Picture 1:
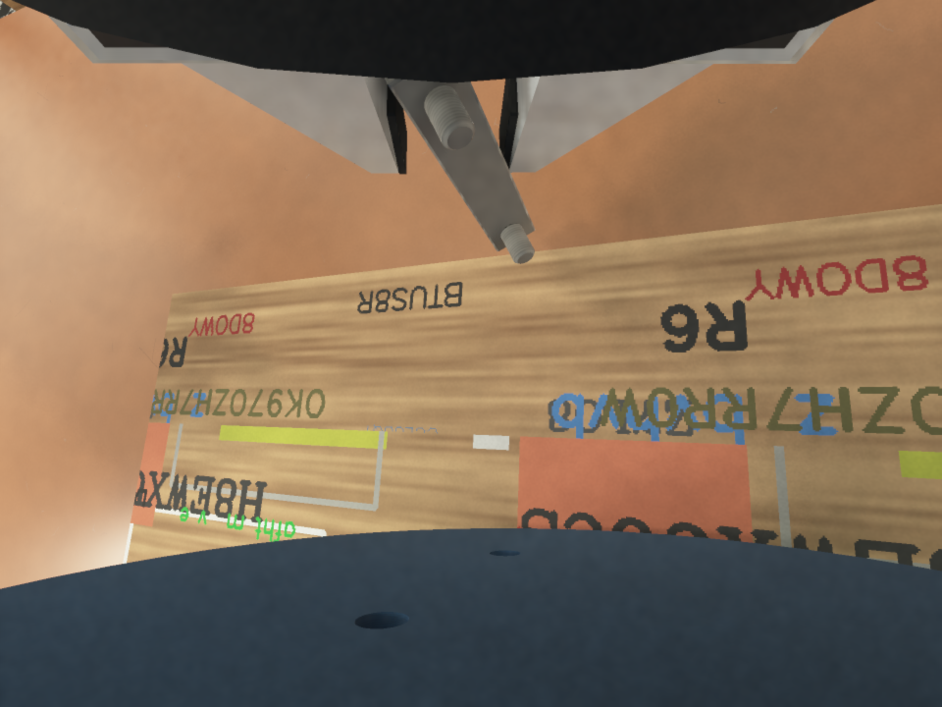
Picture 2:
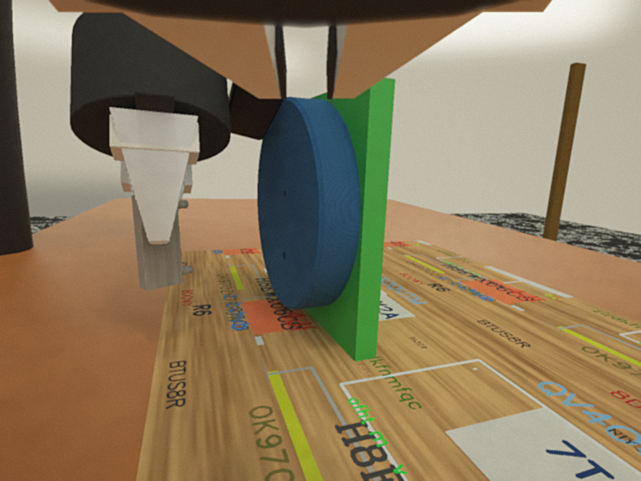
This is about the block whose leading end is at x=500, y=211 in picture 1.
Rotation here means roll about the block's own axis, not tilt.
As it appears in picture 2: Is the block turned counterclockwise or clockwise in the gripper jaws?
clockwise
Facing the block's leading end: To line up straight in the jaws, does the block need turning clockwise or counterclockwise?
clockwise
